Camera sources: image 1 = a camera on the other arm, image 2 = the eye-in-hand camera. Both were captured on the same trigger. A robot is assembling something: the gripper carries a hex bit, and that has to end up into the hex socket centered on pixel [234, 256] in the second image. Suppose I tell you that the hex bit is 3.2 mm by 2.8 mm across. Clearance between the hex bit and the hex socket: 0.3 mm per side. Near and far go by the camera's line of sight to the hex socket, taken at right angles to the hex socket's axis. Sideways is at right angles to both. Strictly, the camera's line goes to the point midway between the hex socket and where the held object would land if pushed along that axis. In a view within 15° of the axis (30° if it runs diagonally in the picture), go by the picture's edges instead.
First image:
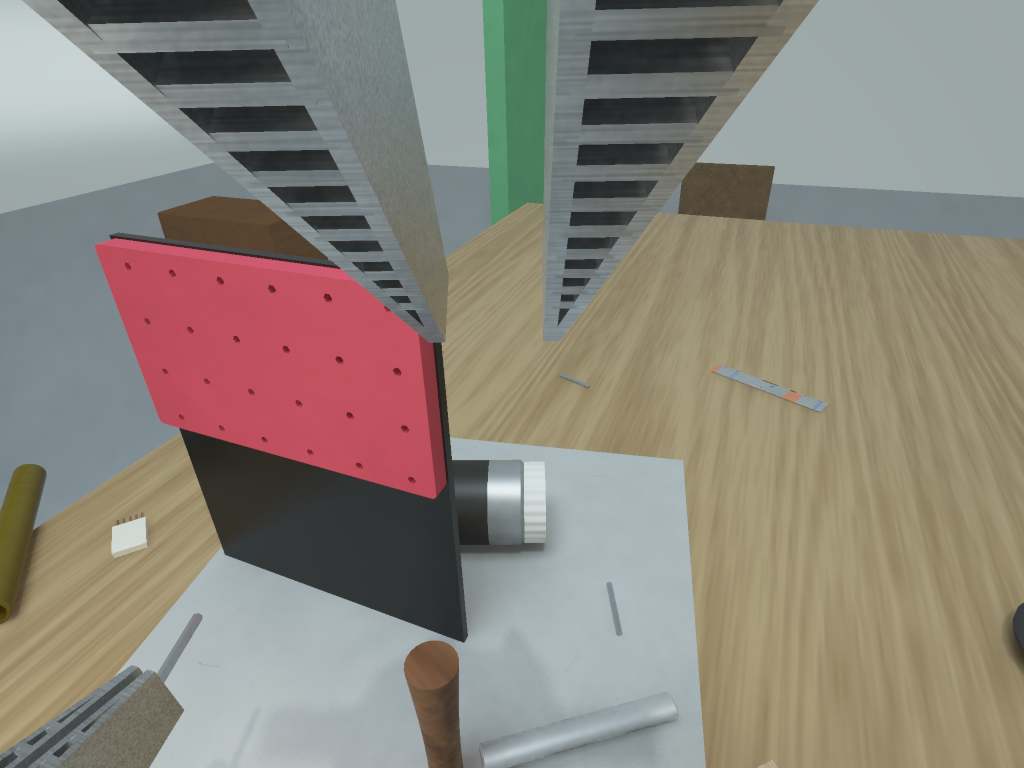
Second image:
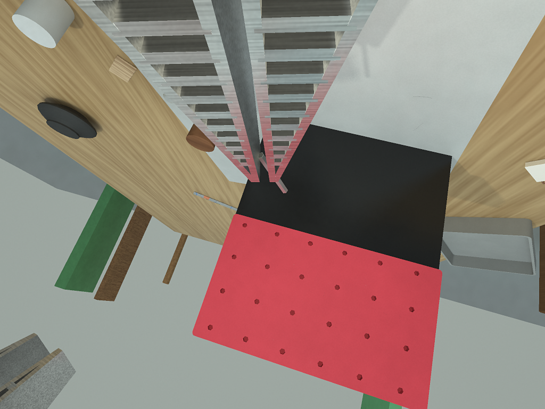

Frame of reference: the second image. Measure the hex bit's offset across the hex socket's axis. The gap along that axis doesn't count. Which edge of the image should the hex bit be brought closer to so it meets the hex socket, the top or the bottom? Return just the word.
bottom

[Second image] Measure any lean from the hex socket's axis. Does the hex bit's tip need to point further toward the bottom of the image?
No

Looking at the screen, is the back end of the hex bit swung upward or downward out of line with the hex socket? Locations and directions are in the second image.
upward

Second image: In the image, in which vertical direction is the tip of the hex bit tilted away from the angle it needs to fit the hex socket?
Down

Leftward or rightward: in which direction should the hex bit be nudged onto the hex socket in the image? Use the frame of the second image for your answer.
Leftward

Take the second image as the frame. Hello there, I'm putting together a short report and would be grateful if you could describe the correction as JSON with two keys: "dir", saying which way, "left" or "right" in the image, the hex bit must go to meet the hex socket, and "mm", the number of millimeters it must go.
{"dir": "left", "mm": 38}

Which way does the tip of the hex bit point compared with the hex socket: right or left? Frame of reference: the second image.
Right

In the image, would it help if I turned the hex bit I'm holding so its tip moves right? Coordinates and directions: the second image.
No

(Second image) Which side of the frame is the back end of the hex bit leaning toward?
Left
